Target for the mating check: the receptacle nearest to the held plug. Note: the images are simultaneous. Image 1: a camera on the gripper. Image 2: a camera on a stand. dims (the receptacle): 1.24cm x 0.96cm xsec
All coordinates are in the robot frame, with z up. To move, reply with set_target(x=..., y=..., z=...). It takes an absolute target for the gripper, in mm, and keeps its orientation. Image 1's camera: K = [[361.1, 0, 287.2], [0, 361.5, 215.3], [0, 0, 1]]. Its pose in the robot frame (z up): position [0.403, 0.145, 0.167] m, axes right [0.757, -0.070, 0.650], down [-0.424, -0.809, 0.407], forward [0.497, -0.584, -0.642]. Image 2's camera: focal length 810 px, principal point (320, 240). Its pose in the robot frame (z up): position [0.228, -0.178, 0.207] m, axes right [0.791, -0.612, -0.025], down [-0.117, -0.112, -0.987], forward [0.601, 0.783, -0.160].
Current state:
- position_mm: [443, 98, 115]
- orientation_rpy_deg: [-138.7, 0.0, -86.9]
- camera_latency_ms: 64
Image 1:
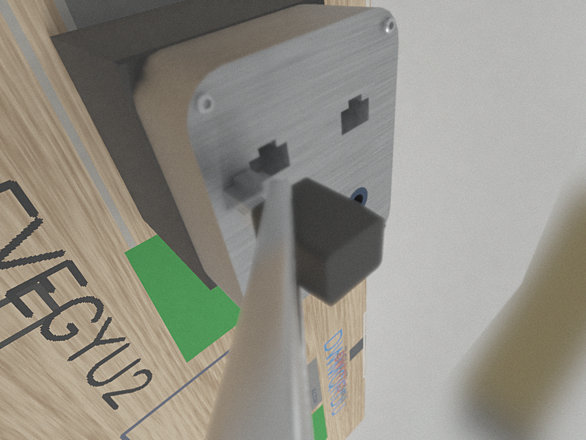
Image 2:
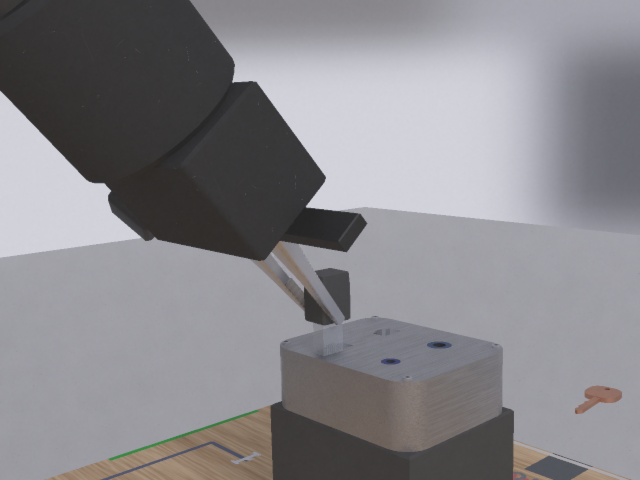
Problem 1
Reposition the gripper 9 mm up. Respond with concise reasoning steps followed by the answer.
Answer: Now at [443, 98, 115]
Move by [0, 0, 9]
x: 443 + 0 = 443
y: 98 + 0 = 98
z: 115 + 9 = 124
Answer: set_target(x=443, y=98, z=124)
